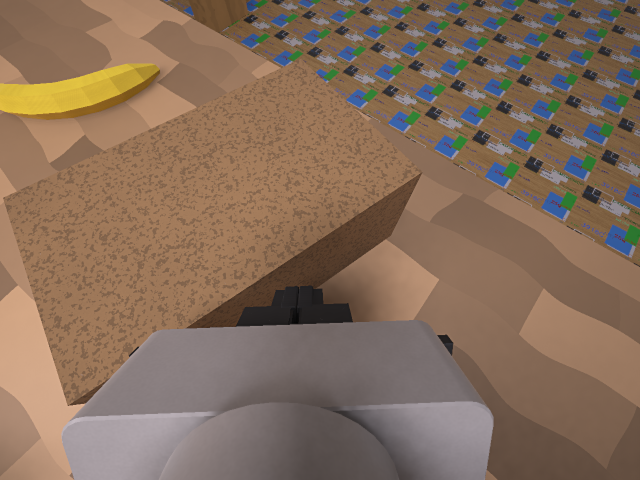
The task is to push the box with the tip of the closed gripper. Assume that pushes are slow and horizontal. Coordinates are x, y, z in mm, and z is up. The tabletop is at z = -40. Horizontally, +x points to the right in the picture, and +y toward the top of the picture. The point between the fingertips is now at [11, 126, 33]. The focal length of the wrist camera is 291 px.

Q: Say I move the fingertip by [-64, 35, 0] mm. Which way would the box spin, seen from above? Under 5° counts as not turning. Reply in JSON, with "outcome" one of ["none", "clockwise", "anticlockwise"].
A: {"outcome": "clockwise"}

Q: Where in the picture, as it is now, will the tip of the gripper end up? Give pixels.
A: [190, 247]

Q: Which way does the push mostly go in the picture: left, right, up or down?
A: left

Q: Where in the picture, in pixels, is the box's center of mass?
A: [236, 220]

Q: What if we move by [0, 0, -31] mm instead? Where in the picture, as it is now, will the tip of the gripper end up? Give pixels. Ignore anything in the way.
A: [303, 319]

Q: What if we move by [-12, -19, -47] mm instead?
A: [285, 353]

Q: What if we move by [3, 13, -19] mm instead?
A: [308, 294]

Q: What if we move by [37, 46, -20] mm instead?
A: [361, 243]

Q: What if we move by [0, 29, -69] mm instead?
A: [307, 289]

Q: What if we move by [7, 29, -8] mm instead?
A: [314, 262]

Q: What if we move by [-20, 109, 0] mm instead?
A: [275, 145]

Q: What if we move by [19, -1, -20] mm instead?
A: [334, 318]
